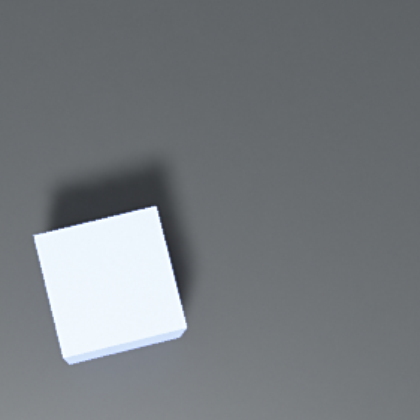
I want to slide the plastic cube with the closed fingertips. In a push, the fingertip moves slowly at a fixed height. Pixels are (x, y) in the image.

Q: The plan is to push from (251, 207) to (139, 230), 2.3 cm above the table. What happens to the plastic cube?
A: It slides, and turns counterclockwise by about 25° (seen from above).
